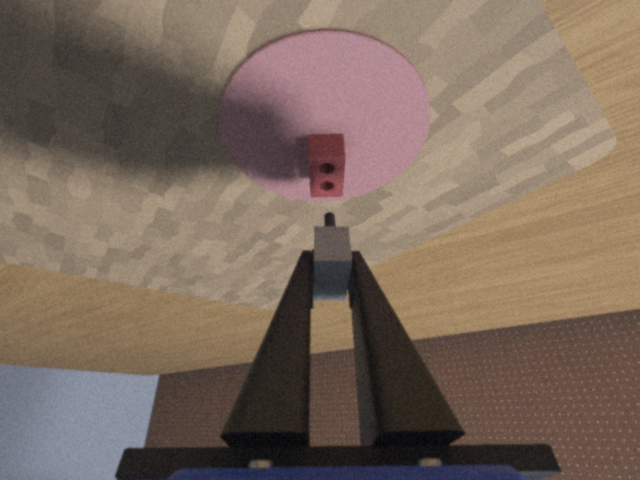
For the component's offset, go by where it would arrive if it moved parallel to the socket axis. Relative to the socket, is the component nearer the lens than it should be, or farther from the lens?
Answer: Farther

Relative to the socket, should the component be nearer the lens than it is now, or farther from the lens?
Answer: Nearer

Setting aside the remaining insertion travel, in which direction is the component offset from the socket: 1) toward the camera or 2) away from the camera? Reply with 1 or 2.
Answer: 2

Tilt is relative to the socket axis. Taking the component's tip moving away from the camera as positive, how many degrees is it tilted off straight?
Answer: 14°

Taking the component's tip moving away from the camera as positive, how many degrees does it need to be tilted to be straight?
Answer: -14°
